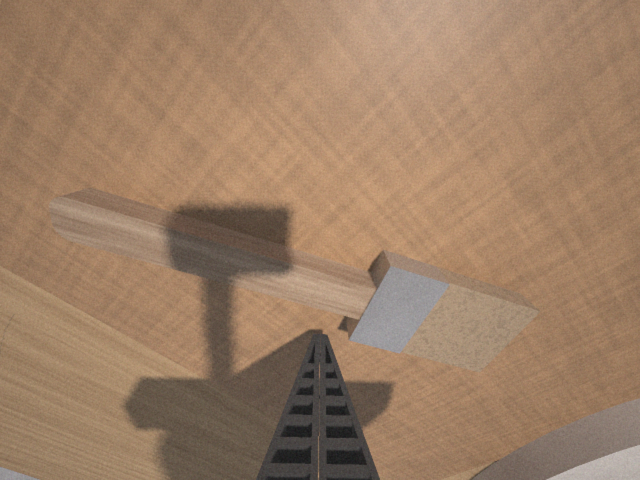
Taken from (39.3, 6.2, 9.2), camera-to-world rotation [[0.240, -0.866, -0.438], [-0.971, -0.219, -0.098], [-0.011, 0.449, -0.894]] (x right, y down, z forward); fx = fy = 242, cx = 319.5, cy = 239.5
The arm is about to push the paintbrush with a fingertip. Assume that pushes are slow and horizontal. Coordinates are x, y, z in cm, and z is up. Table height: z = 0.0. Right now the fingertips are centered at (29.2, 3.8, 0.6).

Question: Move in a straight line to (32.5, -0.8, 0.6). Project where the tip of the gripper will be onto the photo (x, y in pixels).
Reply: (432, 317)

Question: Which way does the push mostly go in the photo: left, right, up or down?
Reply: right

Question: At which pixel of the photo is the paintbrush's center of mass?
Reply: (351, 292)

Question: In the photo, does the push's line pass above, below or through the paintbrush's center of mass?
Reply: Below it

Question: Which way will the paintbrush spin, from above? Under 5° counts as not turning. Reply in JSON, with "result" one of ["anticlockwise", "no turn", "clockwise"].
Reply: {"result": "anticlockwise"}

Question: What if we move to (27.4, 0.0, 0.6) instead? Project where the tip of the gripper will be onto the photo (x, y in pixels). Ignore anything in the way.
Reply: (377, 380)

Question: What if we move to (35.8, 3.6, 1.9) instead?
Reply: (370, 250)

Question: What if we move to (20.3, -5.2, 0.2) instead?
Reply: (411, 446)

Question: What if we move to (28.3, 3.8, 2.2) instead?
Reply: (314, 387)

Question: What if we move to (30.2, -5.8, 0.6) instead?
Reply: (501, 365)
